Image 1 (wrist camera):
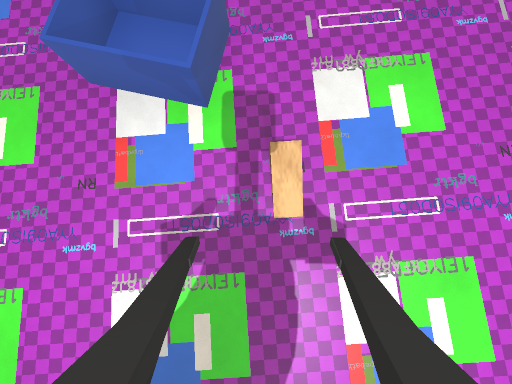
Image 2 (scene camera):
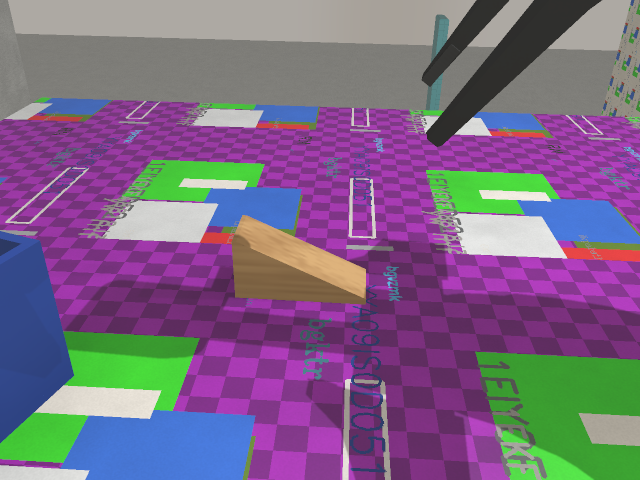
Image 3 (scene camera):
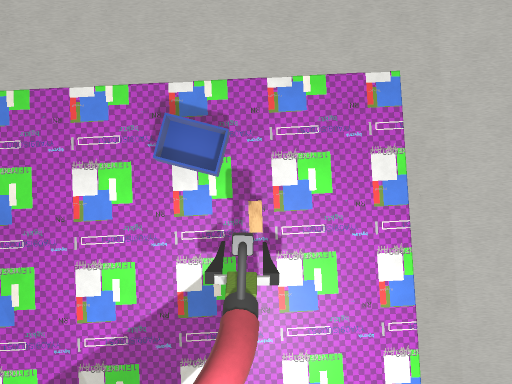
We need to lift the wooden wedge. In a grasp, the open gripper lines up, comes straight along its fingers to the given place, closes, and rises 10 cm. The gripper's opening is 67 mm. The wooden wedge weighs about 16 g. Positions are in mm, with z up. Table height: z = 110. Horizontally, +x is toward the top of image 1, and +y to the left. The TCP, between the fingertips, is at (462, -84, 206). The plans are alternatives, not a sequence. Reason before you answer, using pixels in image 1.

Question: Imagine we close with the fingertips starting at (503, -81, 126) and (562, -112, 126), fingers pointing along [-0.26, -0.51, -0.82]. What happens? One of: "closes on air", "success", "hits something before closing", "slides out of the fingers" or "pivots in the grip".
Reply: Open fingertips: (259, 190) and (294, 123)
Their height above the table: 16 mm
Way in: clear.
The fingers overlap it by 17 mm from their tips.
They meet a corner or a slope.
That's too steep for friction to hold.
Answer: slides out of the fingers

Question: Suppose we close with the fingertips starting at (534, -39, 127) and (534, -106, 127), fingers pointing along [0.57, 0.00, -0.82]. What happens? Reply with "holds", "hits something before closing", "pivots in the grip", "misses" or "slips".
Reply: Open fingertips: (211, 155) and (288, 154)
Their height above the table: 17 mm
Way in: a finger hits the wooden wedge at (290, 160).
Answer: hits something before closing

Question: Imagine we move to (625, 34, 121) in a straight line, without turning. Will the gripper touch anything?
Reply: Path of the gripper's tip: (264, 240) to (140, 68)
Height above the table: 96 mm to 11 mm
After 167 mm, a finger hits the tray at (199, 88).
Answer: Yes.
